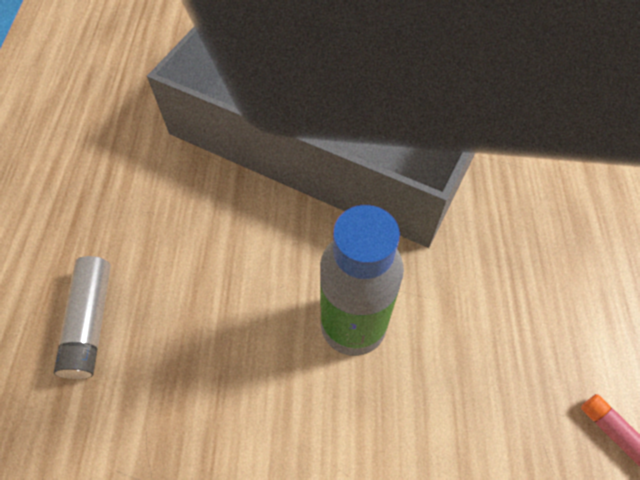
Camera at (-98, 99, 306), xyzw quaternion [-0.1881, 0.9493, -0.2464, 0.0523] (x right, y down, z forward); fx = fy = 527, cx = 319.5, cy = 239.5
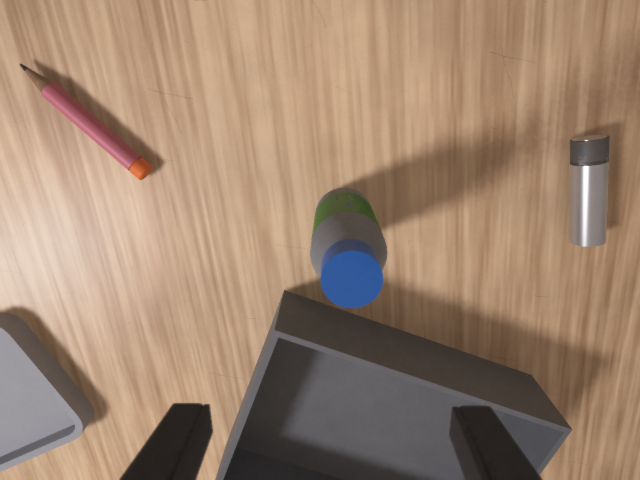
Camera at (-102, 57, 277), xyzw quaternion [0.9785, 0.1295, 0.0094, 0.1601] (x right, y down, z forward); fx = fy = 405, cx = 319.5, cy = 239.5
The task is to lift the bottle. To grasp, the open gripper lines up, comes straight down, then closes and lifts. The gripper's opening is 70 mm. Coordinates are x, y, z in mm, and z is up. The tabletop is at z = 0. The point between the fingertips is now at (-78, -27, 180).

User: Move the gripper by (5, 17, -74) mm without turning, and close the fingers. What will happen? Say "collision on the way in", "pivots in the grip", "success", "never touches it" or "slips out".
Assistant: success

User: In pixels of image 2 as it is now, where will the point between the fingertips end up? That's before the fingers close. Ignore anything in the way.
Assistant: (351, 274)

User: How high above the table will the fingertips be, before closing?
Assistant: 106 mm

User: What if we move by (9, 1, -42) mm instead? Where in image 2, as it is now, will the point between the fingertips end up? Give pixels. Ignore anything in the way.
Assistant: (354, 343)

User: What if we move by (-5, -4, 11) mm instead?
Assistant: (307, 457)

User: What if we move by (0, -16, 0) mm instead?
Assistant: (316, 459)

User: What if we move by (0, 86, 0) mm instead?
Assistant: (429, 125)
